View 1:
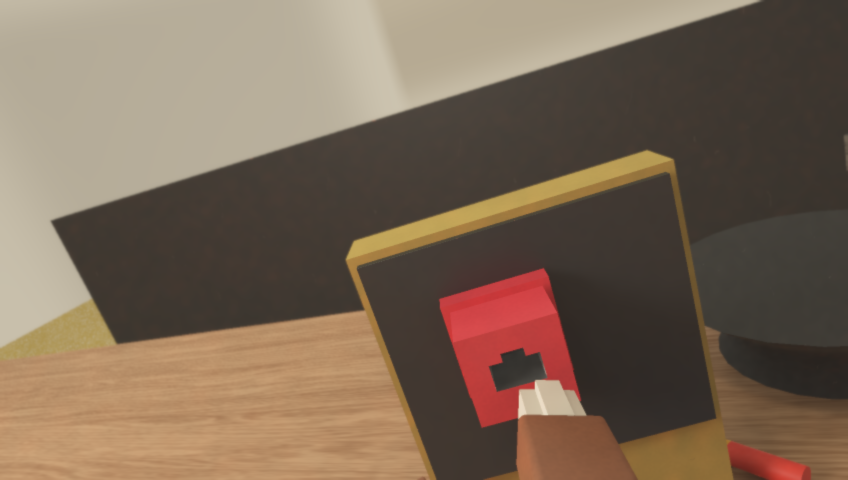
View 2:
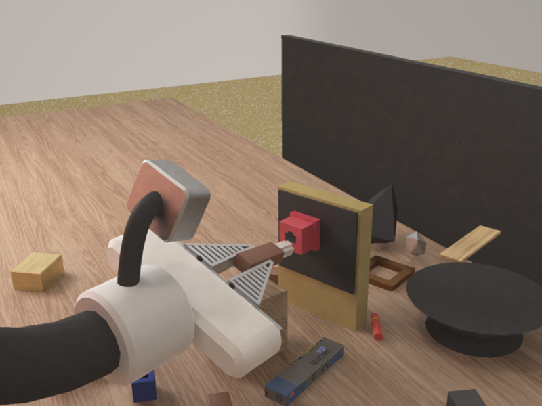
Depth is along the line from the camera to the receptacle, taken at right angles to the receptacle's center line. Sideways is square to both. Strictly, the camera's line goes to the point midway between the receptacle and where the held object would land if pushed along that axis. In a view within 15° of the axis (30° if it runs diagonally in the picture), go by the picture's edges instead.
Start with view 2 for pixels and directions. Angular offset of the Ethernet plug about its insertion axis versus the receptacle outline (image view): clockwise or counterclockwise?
clockwise

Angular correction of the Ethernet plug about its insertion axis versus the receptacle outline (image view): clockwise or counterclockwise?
counterclockwise

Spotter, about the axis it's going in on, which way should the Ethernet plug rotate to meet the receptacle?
Counterclockwise

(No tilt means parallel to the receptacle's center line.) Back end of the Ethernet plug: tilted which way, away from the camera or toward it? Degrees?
Toward the camera, 4°

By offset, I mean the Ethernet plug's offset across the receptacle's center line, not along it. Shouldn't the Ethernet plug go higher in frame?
Yes

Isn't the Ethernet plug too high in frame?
No

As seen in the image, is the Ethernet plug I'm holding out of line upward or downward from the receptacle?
downward

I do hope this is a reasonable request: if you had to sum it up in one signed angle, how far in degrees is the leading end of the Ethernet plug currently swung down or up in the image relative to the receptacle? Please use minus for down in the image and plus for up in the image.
-5°
